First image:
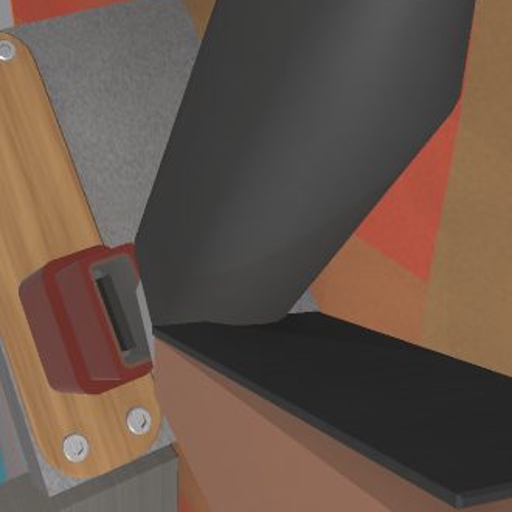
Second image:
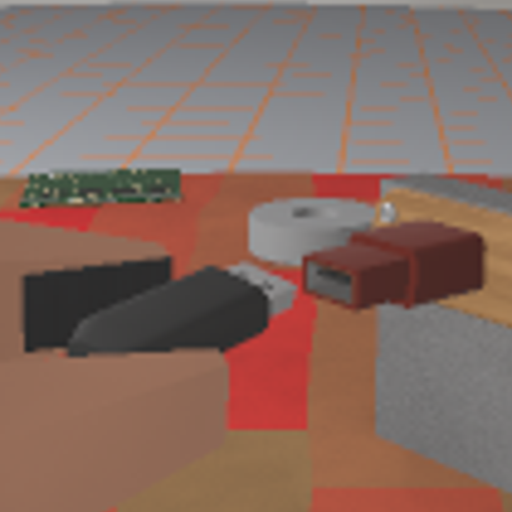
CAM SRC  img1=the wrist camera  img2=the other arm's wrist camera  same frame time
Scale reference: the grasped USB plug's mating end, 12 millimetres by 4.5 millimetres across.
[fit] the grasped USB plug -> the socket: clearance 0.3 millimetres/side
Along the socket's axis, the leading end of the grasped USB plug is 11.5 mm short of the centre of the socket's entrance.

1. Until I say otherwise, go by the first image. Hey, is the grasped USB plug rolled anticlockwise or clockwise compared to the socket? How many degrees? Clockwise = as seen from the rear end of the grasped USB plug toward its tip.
Clockwise, 14.8 deg
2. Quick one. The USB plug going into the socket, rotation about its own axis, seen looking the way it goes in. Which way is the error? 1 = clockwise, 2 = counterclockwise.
1
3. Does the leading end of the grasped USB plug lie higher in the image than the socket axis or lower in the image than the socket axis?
Lower
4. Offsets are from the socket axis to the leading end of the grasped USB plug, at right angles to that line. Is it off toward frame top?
No
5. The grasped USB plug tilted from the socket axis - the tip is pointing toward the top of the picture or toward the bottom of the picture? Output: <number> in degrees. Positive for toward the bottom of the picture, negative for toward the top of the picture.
20.4
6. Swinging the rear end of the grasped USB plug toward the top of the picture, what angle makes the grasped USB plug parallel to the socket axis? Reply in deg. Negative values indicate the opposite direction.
-20.4
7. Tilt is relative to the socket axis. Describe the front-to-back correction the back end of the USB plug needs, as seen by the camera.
Leaning away from the camera
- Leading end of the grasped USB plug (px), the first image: (166, 338)
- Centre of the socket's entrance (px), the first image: (126, 308)
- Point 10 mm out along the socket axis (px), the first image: (154, 300)
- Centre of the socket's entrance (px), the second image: (329, 282)
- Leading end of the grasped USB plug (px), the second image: (267, 284)
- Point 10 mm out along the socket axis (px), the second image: (288, 292)
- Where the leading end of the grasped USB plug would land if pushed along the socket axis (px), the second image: (315, 272)
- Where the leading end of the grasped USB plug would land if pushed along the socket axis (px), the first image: (132, 343)
